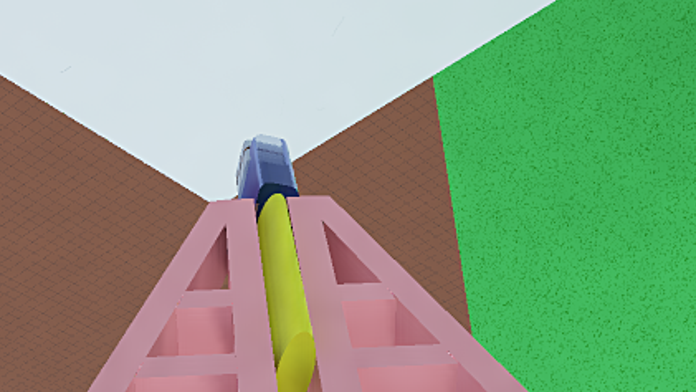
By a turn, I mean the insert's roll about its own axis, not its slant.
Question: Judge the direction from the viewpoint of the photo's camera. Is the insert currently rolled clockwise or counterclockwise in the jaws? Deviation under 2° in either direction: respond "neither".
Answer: clockwise
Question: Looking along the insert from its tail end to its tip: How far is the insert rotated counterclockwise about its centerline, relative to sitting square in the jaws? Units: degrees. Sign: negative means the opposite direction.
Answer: -15
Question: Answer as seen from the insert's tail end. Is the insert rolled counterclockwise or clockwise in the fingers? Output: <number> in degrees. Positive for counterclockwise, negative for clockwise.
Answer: -15
